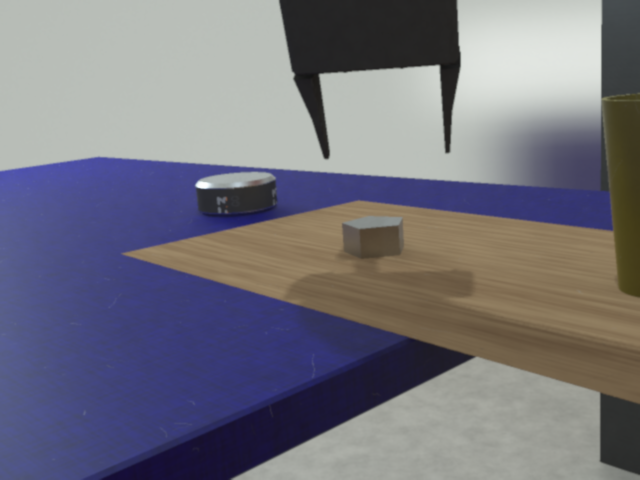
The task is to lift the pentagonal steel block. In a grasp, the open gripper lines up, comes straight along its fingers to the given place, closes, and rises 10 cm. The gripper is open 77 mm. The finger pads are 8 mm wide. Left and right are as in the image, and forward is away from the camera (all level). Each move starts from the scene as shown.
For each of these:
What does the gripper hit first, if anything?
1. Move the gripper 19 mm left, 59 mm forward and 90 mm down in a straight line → The table
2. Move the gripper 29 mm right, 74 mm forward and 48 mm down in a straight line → Nothing
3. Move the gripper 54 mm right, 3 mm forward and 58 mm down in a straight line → Nothing
